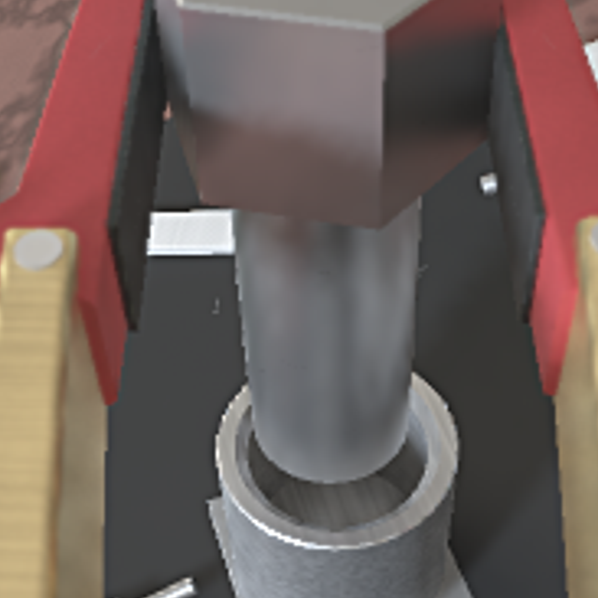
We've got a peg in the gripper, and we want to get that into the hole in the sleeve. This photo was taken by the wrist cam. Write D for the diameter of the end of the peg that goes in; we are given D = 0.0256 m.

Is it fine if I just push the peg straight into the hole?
Yes. It's lined up and straight, so guide it straight in.
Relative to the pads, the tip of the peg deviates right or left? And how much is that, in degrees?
0°
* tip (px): x=330, y=417
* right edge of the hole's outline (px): x=428, y=441
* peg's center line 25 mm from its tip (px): x=328, y=322
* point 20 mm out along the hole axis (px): x=336, y=373
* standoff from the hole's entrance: 0.008 m
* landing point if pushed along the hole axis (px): x=331, y=443
